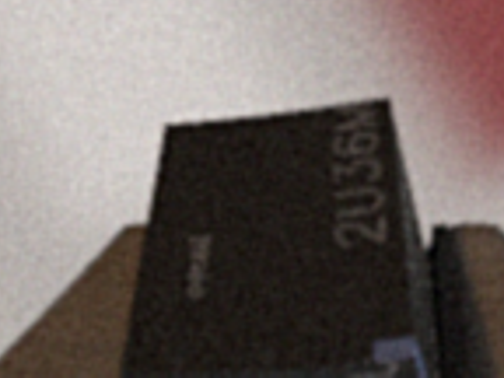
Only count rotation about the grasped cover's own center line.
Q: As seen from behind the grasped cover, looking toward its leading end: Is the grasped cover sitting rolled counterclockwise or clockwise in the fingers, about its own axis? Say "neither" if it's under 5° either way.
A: Counterclockwise
